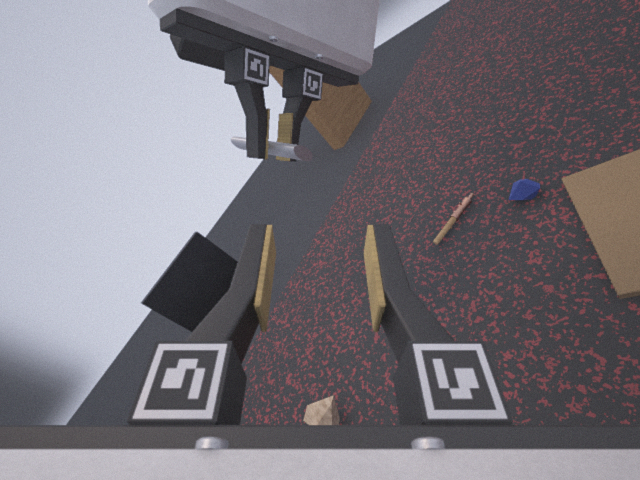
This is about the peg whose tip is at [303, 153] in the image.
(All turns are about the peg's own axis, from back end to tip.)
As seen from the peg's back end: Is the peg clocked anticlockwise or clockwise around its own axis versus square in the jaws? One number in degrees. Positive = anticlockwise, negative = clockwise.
16

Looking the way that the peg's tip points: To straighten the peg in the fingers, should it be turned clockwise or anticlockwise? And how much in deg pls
Clockwise, 16 degrees

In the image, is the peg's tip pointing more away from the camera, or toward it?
Toward

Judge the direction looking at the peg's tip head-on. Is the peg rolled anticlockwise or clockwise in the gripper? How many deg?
Clockwise, 16 degrees

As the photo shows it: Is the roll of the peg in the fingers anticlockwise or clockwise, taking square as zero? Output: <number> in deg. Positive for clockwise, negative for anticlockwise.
16
